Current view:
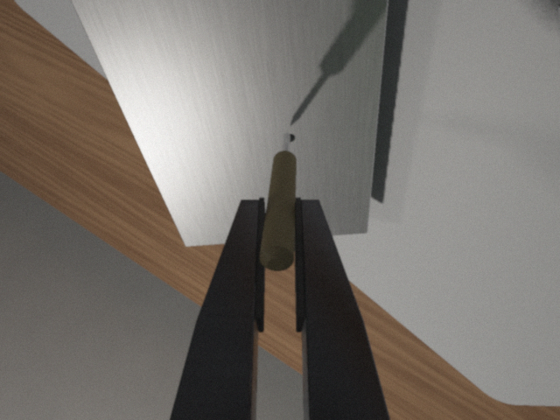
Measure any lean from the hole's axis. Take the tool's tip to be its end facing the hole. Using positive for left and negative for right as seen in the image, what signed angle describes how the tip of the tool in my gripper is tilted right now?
-2.6°
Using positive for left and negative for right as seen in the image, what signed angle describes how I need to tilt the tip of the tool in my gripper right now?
2.6°
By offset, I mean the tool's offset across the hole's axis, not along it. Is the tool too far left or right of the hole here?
left
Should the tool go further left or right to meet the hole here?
right
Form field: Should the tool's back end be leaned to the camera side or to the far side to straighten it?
The back end should be leaned 11.5° to the far side.
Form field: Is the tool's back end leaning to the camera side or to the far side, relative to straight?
The back end leans 11.5° to the camera side.
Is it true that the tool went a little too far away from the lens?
No
